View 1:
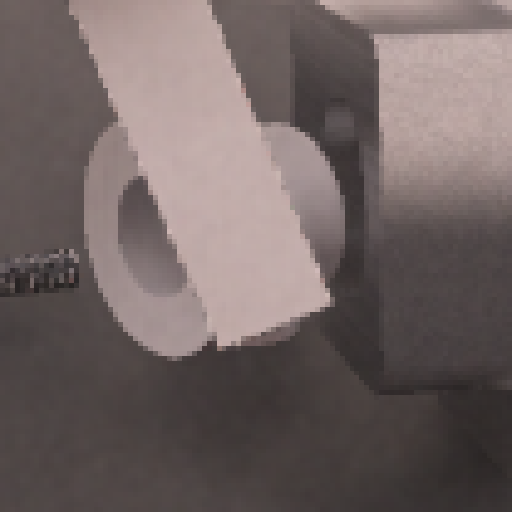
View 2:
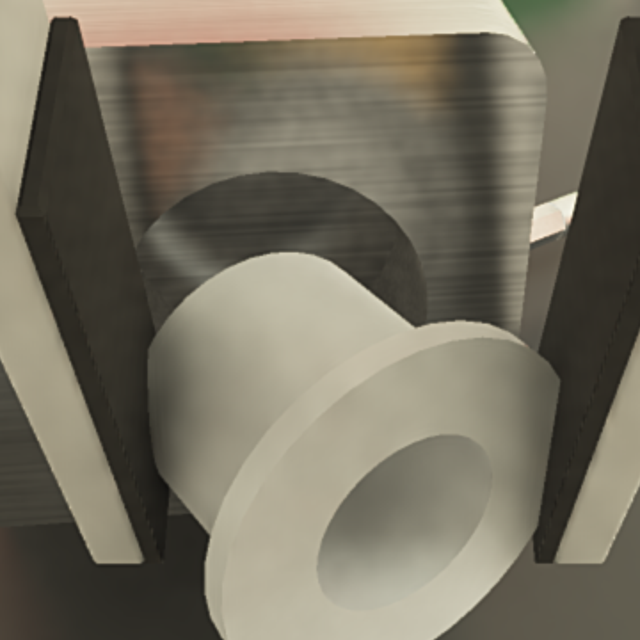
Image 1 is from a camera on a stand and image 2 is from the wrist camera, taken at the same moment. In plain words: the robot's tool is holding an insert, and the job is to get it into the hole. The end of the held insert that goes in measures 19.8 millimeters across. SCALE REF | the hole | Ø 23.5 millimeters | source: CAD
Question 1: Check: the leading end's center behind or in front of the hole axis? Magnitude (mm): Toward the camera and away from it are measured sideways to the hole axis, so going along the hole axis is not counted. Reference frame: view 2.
1.3 mm behind
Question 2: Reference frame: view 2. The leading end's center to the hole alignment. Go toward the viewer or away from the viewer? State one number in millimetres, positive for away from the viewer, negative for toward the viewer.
-1.3
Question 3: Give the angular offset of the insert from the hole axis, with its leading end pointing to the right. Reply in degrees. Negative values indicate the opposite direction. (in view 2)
-28
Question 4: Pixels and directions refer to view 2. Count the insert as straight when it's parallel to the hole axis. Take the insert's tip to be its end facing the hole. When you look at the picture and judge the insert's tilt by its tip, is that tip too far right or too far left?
The tip is too far left.
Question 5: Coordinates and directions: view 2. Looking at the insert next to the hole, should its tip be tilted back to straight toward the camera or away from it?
Its tip should be tilted back away from the camera.
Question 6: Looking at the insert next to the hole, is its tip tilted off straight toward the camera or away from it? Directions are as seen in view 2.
Its tip is tilted off toward the camera.
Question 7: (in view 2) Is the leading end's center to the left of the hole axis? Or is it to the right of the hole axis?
Left
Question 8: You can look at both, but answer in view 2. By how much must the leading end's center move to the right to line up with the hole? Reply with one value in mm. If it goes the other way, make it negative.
1.8
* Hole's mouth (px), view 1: (342, 198)
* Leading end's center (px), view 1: (288, 209)
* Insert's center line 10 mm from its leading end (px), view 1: (217, 224)
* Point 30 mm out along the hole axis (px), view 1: (73, 211)
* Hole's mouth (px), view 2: (275, 317)
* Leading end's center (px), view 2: (257, 377)
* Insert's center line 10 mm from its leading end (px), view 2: (332, 452)
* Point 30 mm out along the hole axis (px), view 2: (308, 601)
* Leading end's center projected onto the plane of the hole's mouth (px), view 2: (253, 333)
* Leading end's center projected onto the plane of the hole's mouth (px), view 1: (339, 207)
